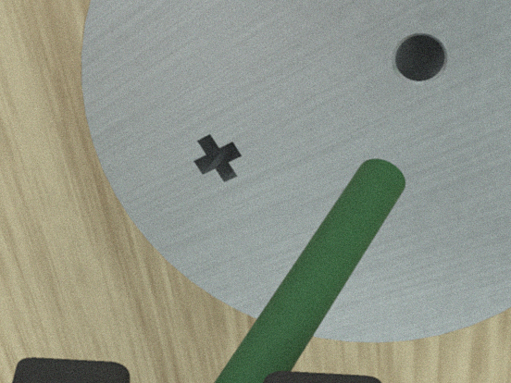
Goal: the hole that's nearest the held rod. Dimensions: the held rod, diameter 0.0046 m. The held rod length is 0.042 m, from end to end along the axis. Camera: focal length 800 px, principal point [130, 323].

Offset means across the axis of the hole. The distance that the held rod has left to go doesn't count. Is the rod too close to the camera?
Yes.
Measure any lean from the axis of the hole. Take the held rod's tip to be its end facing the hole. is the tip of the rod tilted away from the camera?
no
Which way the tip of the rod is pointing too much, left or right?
It points too much to the right.
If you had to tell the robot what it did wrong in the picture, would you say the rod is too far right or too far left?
I'd say it's too far right.
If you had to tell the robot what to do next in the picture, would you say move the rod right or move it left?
I'd say move it left.
